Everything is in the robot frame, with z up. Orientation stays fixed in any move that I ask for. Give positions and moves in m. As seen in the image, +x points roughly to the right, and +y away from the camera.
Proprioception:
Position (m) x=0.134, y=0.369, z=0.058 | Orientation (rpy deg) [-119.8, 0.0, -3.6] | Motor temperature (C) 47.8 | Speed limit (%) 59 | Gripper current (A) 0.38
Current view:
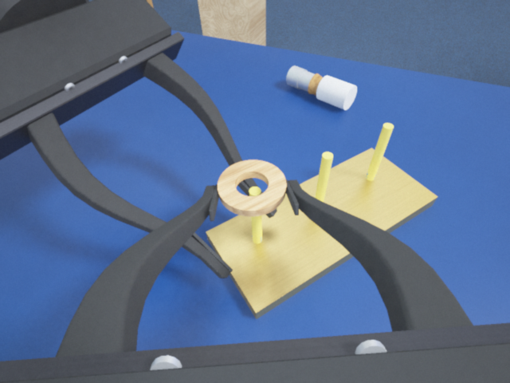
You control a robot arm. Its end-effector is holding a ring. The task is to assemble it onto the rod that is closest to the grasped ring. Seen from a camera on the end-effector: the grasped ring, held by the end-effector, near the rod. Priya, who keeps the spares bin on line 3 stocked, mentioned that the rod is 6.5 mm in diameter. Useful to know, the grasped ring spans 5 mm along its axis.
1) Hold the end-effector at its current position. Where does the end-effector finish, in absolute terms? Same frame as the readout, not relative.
x=0.134, y=0.369, z=0.058
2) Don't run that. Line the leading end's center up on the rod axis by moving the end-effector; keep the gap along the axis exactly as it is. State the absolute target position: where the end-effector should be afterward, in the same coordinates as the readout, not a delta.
x=0.136, y=0.370, z=0.058
